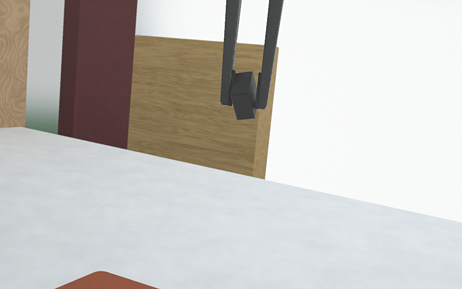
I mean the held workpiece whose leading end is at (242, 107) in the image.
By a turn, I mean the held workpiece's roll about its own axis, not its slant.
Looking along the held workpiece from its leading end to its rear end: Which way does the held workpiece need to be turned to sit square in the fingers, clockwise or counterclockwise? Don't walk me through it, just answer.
Clockwise
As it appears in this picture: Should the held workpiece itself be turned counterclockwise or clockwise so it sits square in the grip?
Clockwise
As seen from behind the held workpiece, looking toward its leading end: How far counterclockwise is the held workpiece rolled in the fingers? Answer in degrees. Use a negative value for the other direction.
-14.4
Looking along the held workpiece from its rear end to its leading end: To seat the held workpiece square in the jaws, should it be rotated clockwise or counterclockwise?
Counterclockwise
